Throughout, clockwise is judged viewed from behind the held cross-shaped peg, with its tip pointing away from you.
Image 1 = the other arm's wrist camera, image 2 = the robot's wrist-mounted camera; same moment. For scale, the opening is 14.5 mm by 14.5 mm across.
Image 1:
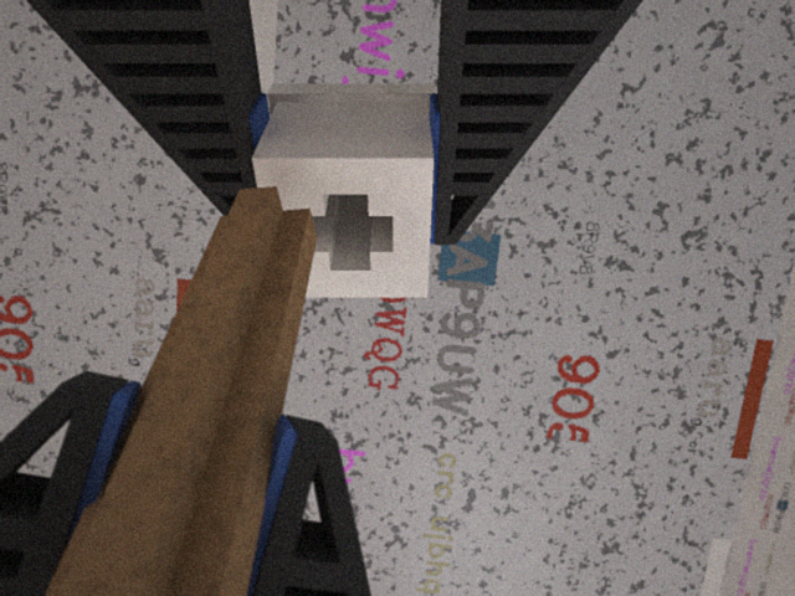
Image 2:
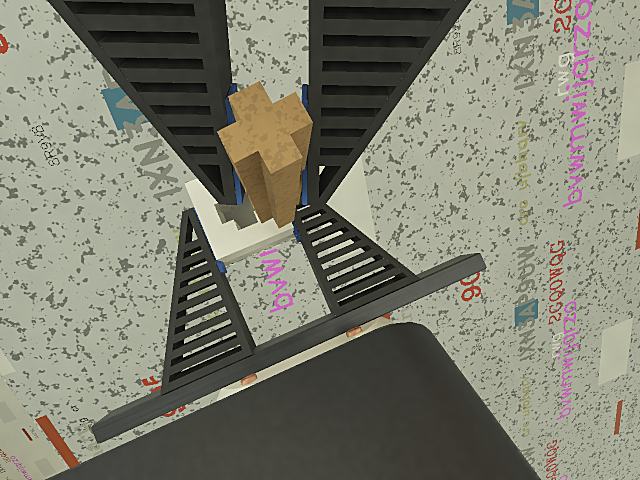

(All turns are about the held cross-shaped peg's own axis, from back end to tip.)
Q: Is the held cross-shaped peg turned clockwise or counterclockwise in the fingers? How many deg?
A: 29.4° counterclockwise
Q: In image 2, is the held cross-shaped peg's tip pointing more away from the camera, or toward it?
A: away
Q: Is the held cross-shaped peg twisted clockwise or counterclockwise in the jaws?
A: counterclockwise
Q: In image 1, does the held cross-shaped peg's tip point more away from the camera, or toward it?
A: away
